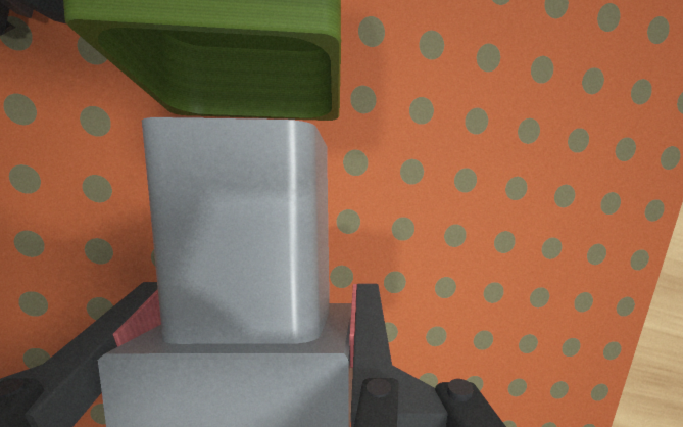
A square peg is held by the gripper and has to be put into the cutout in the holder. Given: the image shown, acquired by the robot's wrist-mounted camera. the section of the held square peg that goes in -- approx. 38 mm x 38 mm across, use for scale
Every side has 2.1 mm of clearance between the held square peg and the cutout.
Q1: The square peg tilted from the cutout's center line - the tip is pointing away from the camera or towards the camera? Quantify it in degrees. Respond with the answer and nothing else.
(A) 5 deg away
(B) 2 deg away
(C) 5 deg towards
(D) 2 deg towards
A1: C
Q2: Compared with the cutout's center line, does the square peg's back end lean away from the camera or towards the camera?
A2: away
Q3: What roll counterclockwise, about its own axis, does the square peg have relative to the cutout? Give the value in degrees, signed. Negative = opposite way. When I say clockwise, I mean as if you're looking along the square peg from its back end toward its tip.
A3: 4
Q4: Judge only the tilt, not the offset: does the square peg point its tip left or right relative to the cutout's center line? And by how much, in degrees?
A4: left, 1 deg
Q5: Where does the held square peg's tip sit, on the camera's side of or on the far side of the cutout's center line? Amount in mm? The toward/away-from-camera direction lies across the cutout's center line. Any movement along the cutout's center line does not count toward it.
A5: far side, 11 mm
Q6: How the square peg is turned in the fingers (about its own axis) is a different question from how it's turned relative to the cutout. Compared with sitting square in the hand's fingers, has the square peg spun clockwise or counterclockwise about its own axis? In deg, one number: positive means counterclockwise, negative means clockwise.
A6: 0
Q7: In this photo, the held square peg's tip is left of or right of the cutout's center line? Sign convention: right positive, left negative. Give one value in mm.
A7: 2
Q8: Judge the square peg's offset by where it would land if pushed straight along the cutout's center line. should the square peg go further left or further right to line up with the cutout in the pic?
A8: further left
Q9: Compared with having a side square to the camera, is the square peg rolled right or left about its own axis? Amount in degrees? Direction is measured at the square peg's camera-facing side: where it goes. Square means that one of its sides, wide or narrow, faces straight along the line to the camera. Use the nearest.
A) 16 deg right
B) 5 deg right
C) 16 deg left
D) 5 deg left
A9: C
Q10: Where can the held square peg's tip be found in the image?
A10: (247, 136)
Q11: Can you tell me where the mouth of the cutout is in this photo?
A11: (237, 83)
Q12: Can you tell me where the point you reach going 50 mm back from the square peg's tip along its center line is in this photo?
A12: (257, 324)
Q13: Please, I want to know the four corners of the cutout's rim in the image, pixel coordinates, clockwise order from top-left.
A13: (76, 24), (329, 38), (332, 118), (176, 113)
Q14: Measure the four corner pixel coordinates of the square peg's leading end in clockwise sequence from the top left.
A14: (129, 117), (312, 120), (328, 149), (202, 148)
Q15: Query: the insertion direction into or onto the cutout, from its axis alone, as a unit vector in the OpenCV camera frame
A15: [0.00, -1.00, -0.10]
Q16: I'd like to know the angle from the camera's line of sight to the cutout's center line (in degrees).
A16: 69 deg
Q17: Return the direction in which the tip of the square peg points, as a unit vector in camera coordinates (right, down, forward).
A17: [0.01, -0.98, -0.19]
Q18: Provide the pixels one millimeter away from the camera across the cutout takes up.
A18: 1.8
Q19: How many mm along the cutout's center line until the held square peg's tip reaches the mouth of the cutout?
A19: 8 mm
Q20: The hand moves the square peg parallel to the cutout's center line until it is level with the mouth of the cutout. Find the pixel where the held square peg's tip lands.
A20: (246, 103)
